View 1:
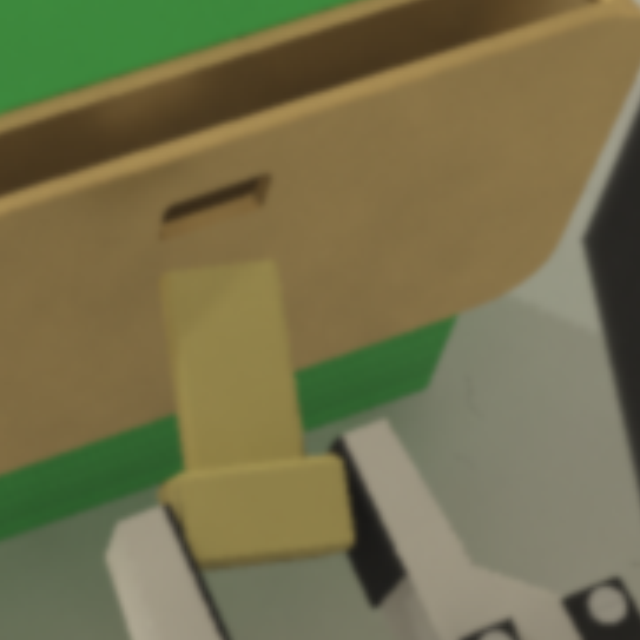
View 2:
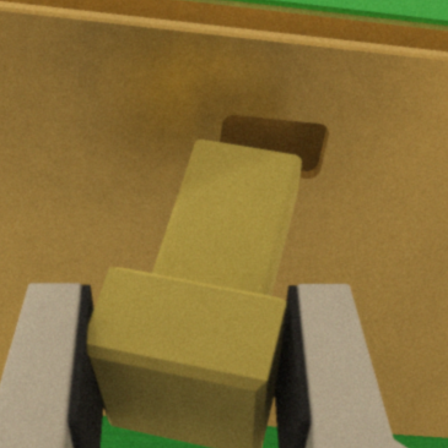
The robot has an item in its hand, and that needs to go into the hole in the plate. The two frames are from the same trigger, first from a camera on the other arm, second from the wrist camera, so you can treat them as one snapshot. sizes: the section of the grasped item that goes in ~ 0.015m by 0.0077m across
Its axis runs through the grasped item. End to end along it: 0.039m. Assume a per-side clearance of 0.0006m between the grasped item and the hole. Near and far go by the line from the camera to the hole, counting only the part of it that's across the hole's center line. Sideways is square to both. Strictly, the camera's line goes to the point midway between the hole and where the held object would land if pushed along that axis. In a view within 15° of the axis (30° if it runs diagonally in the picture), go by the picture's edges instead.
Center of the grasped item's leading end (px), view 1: (217, 270)
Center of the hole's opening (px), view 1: (214, 207)
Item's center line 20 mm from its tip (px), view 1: (238, 419)
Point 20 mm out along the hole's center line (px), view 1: (281, 325)
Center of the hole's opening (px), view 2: (272, 147)
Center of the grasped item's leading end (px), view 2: (247, 166)
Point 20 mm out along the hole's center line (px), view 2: (285, 215)
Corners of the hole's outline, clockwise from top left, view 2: (223, 113), (331, 124), (318, 179), (215, 170)
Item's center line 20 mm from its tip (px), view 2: (213, 282)
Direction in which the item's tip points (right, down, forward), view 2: [0.24, -0.88, 0.41]
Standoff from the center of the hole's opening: 10 mm
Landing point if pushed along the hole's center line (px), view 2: (243, 135)
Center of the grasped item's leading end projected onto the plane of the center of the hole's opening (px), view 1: (184, 211)
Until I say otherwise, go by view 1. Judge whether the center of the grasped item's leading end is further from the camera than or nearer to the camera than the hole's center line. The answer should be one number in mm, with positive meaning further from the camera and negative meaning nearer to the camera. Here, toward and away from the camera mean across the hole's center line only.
-3
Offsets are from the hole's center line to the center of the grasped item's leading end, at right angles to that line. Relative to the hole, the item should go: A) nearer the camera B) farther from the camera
B
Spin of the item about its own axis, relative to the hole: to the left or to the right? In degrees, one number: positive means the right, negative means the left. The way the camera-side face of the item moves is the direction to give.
-6
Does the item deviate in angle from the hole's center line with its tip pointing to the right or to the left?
Right
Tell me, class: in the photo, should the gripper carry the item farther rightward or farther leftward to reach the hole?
It should carry it farther rightward.
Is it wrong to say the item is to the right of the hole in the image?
Yes
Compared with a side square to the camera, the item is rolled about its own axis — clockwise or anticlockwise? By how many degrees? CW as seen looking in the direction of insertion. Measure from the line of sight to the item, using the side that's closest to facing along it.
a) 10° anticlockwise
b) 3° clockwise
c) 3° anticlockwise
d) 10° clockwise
d
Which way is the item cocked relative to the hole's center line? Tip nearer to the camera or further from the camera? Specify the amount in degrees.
Nearer, 17°
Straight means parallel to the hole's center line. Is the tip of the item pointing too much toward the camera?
Yes
